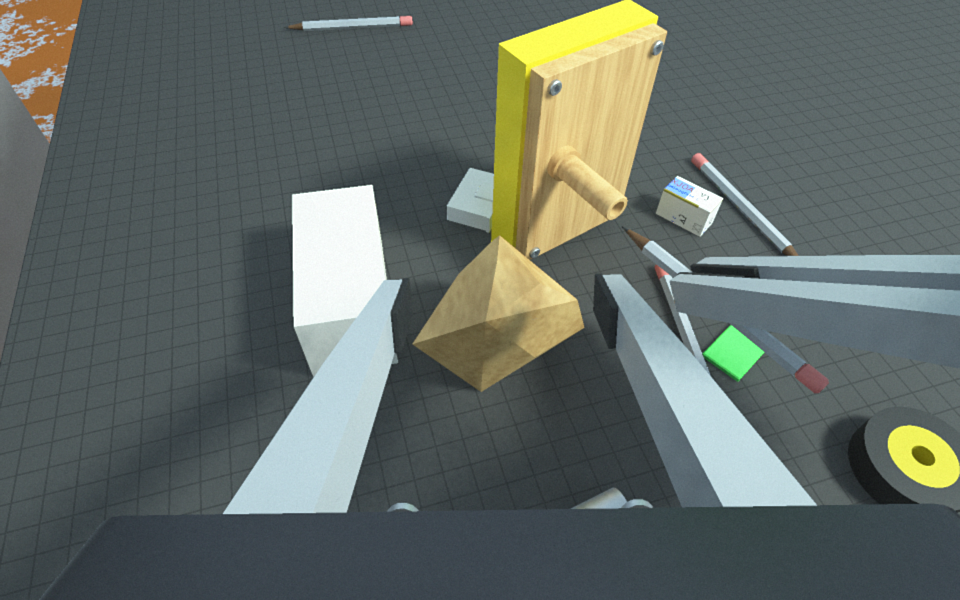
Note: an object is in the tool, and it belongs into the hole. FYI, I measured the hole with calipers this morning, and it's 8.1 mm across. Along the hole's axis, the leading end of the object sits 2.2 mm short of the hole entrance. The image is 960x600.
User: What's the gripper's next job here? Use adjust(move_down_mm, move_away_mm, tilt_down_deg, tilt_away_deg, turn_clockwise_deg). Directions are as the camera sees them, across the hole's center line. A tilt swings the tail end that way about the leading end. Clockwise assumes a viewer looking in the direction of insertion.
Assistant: adjust(-4.3, -10.5, 2, -3, 0)
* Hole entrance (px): [617, 209]
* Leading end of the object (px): [622, 226]
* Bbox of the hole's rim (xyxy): [609, 201, 624, 216]
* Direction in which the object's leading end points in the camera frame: [-0.61, -0.64, 0.47]
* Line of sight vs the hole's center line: 62.3°
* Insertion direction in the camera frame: [-0.56, -0.65, 0.51]
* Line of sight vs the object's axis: 67.0°
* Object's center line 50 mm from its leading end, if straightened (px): [705, 299]
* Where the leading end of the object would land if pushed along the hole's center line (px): [618, 223]
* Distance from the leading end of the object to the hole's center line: 11 mm
